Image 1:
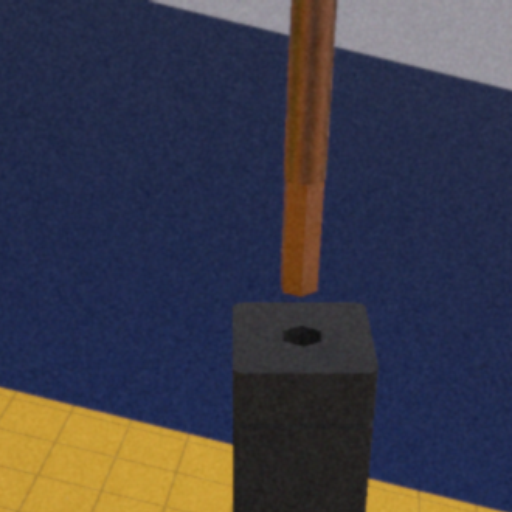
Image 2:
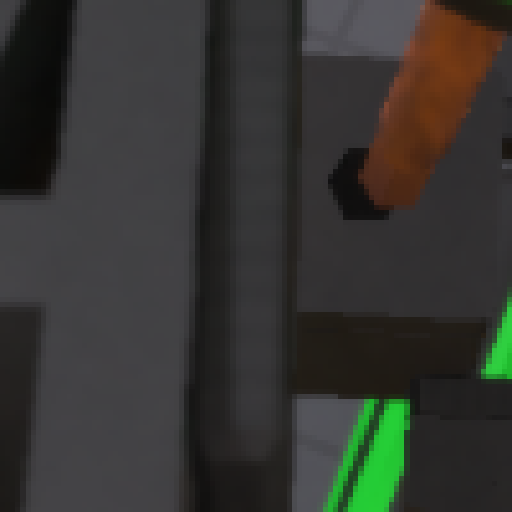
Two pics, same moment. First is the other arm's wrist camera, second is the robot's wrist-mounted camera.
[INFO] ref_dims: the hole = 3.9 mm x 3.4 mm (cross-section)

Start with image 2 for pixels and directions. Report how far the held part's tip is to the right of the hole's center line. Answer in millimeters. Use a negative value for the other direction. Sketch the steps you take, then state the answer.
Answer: Tip at [393, 177], hole at [367, 184]
Gap along the axis ≈ 5.1 mm
Pushed straight in, it lands at [391, 197]
Its miss has a component of 24.8 px to the right
Scale that way ≈ 21.05 px/mm
Offset = 24.8 / 21.05 = 1.2 mm
Answer: 1.2

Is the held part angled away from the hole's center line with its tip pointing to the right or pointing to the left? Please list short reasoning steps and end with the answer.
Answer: Tip at [393, 177]
30 mm back along its center line: [460, 30]
If it were straight, that would be at [409, 34]
The difference has a component of 50.5 px to the right
At about 25.8 px/mm, that's 50.5 / 25.8 = 2.0 mm
Its tail end leans asin(2.0 / 30) = 4° that way, so its tip points to the left
Answer: Left

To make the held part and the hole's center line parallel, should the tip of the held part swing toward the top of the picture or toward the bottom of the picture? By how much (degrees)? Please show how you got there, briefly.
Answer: Tip at [393, 177]
30 mm back along its center line: [460, 30]
If it were straight, that would be at [409, 34]
The difference has a component of 5.7 px toward the top of the picture
At about 25.58 px/mm, that's 5.7 / 25.58 = 0.2 mm
Its tail end leans asin(0.2 / 30) = 0° that way
Answer: 0°

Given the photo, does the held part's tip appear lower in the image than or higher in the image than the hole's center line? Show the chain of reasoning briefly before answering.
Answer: Tip at [393, 177], hole at [367, 184]
Gap along the axis ≈ 5.1 mm
Pushed straight in, it lands at [391, 197]
Its miss has a component of 13.2 px toward the bottom of the picture
Scale that way ≈ 21.2 px/mm
Offset = 13.2 / 21.2 = 0.6 mm
Answer: Lower
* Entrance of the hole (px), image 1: [302, 336]
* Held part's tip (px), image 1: [298, 288]
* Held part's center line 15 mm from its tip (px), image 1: [308, 114]
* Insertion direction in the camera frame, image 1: [0.00, 0.82, 0.58]
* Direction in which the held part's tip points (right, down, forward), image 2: [-0.10, 0.39, 0.92]
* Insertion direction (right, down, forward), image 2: [-0.04, 0.38, 0.92]
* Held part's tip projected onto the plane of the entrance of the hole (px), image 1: [296, 342]

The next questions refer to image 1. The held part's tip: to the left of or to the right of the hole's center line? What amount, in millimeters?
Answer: 0.5 mm left
